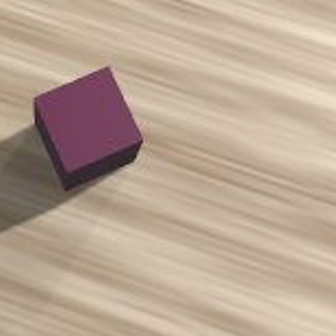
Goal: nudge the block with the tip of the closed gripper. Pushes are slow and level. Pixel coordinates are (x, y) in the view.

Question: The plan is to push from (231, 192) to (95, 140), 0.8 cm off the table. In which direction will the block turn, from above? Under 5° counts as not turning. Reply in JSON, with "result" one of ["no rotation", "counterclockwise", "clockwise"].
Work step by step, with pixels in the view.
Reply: In the view, it goes mostly left.
The center of mass is at (86, 131). Projected to the push's height, it's at (85, 137).
The push's line passes through the center of mass.
Pushing left, through the center of mass, slides it with almost no turn.
Answer: {"result": "no rotation"}
